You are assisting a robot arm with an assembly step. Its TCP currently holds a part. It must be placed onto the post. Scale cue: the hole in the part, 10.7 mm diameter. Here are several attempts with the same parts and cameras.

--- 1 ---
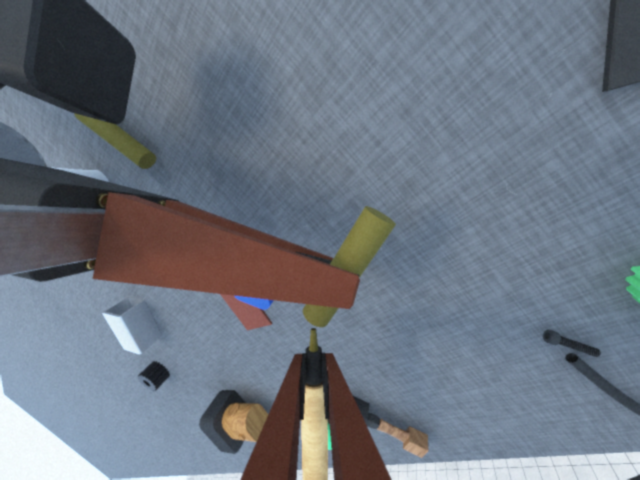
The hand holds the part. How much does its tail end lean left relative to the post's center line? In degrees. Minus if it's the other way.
-27

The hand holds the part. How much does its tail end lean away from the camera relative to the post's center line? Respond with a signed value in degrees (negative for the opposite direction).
-20
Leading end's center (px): (315, 315)

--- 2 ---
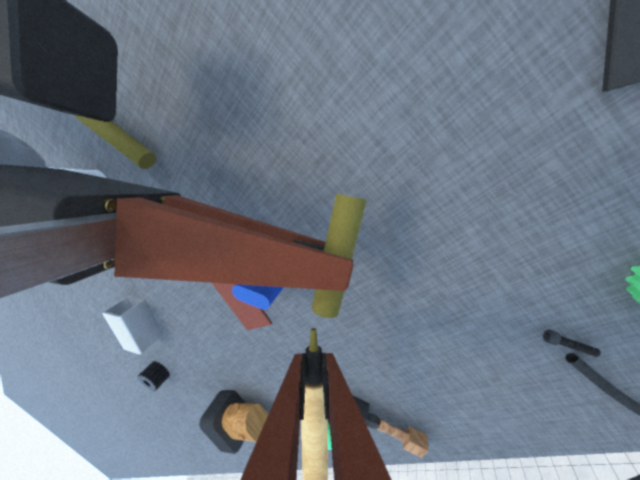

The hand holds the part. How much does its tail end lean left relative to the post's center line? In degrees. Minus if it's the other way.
-12

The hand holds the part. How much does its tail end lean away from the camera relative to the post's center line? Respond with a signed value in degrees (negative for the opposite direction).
-7
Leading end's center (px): (324, 310)

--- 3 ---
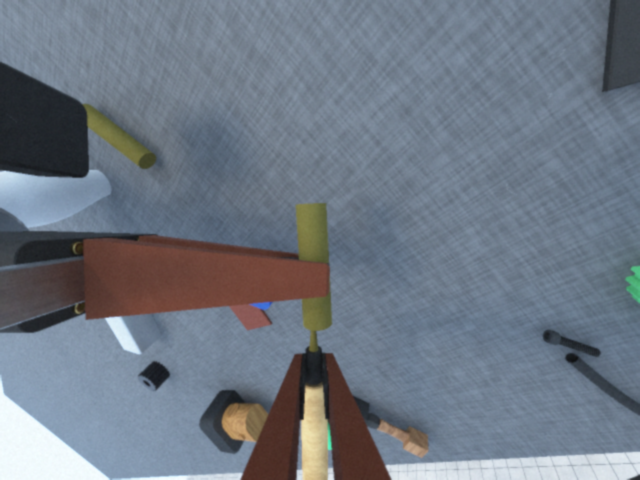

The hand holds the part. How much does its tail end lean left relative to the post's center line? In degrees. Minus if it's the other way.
3

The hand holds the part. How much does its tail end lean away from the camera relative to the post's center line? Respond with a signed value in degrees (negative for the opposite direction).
-2
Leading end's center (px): (317, 324)

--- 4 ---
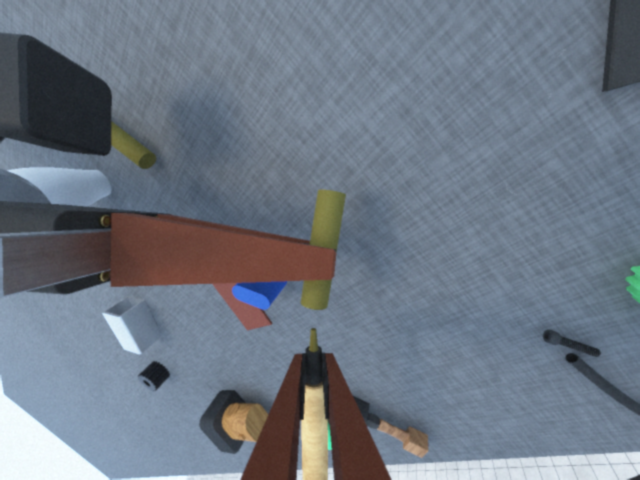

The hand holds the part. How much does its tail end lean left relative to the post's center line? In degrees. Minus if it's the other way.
-10

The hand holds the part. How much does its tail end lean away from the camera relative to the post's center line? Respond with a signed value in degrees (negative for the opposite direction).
0
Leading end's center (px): (313, 304)

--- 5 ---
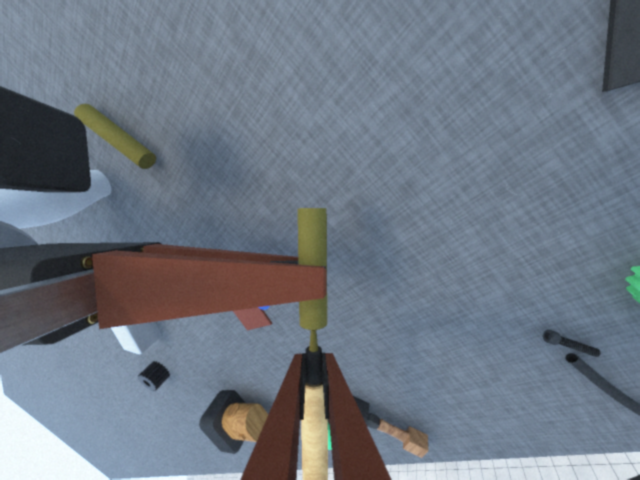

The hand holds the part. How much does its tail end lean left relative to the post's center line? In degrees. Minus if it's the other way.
0

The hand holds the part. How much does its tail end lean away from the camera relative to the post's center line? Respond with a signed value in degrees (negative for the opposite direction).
0
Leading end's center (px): (313, 324)

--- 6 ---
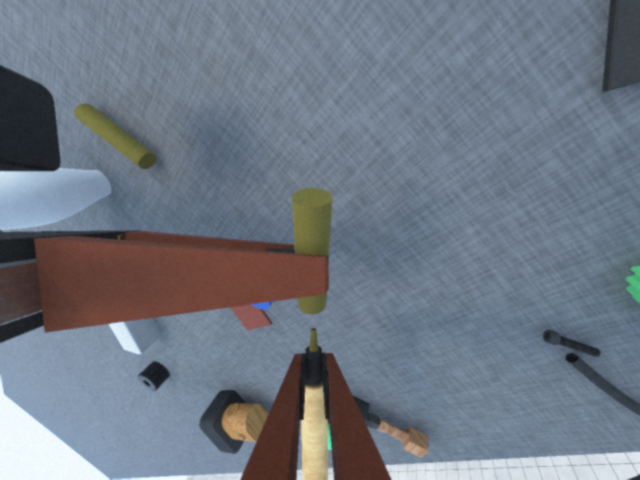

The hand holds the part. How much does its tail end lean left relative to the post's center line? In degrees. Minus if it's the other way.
-1

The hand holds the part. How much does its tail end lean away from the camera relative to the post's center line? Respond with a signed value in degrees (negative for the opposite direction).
-32
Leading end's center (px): (312, 302)

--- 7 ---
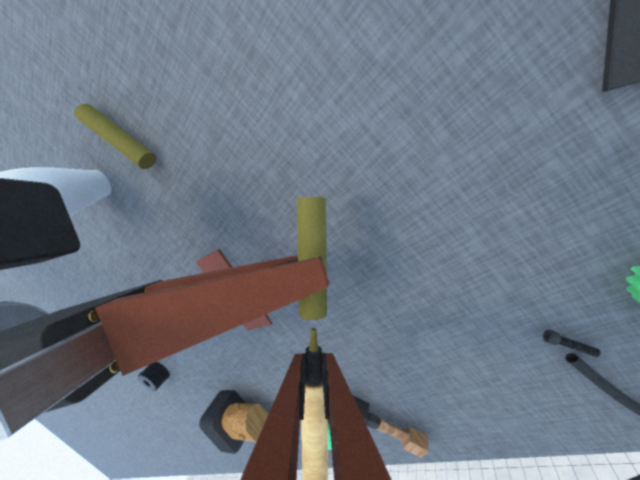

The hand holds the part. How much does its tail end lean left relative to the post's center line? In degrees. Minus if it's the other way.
0

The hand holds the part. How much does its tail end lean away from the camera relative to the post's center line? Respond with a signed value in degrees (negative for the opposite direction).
0
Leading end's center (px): (312, 314)
